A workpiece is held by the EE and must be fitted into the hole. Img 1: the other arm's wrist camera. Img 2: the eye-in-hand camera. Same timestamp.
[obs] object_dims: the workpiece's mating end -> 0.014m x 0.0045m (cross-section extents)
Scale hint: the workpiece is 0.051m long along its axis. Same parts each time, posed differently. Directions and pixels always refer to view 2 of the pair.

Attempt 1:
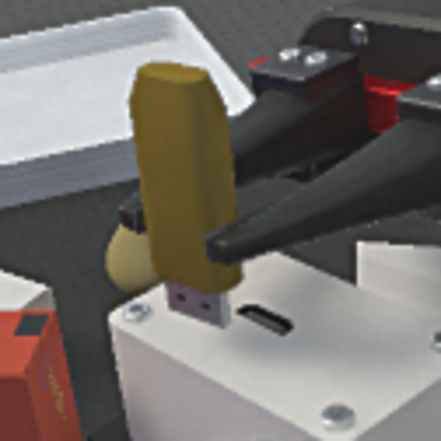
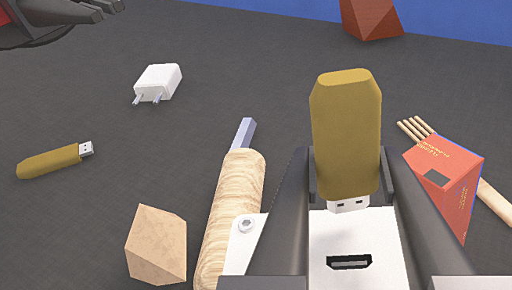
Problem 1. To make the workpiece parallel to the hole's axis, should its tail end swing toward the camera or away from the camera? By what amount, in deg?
0 degrees

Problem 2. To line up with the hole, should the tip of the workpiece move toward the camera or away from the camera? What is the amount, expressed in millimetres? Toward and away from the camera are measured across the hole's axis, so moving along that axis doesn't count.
Toward, 15.2 mm
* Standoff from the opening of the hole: 8.1 mm

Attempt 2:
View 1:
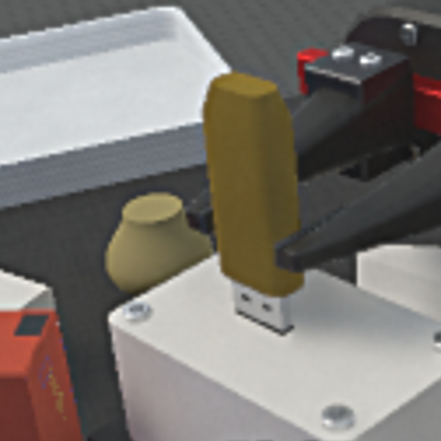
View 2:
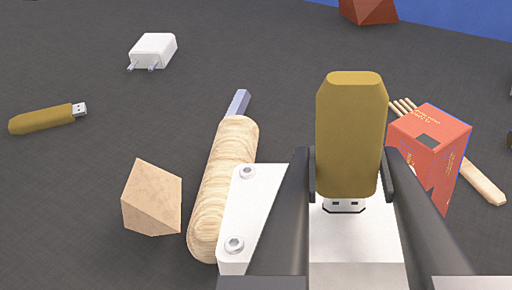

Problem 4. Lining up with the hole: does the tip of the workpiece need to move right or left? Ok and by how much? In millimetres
0.0 mm

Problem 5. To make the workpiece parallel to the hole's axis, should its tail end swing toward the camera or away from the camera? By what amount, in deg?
0 degrees

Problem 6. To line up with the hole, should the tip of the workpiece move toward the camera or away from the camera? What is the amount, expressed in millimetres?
0.0 mm
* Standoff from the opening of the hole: 0.6 mm

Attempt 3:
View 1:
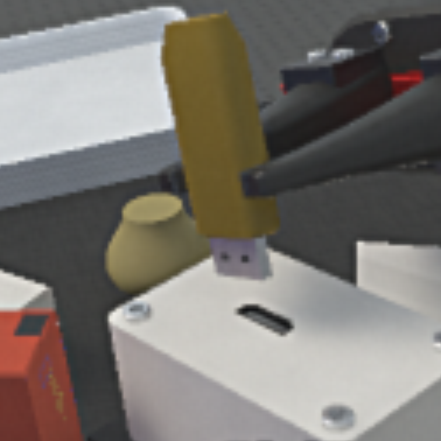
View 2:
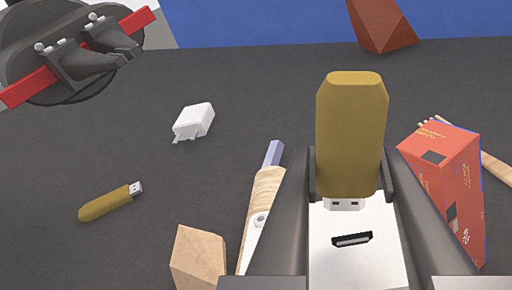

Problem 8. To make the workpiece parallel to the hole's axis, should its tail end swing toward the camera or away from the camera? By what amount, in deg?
Away, 8 degrees

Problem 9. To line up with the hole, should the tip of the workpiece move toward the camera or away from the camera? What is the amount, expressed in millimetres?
Toward, 3.6 mm
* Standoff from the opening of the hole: 12.1 mm
